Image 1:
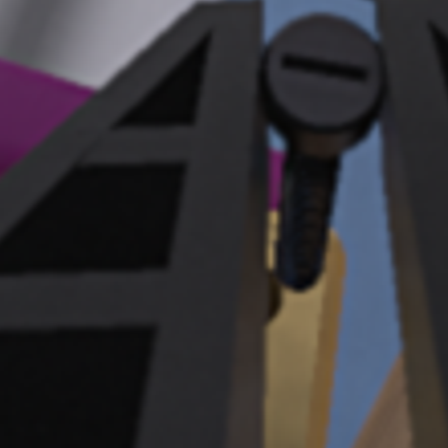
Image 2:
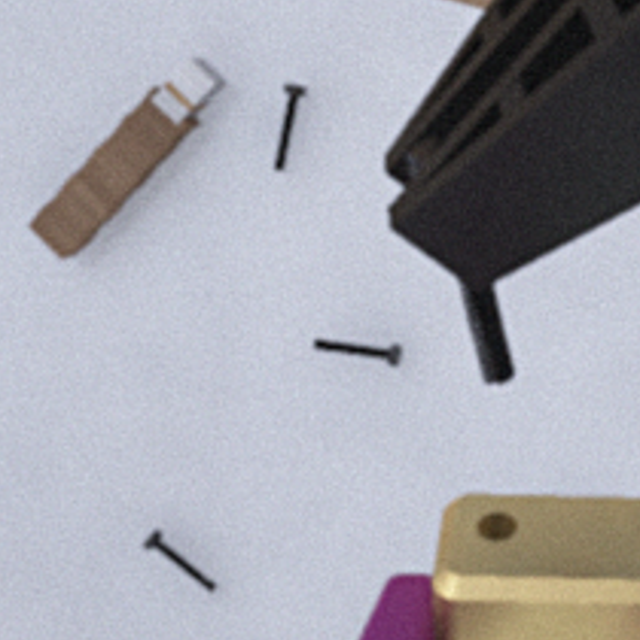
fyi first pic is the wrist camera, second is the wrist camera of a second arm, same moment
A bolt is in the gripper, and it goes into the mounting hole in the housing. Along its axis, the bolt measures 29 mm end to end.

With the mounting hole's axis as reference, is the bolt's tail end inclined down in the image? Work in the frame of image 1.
No

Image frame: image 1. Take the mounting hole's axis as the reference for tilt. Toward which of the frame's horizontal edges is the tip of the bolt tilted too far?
Toward the bottom edge
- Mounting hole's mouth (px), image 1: [255, 295]
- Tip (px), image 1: [297, 265]
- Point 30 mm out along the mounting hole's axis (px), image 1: [249, 220]
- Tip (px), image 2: [499, 376]
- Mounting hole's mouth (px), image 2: [497, 526]
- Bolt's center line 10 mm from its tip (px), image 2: [481, 303]
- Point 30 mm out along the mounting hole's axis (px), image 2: [492, 312]
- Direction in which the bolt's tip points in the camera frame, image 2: [0.18, 0.89, 0.42]
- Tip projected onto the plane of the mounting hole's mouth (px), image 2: [501, 506]
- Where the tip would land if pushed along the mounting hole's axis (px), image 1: [294, 306]

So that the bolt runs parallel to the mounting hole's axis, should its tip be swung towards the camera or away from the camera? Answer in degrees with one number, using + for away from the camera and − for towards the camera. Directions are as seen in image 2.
1.6
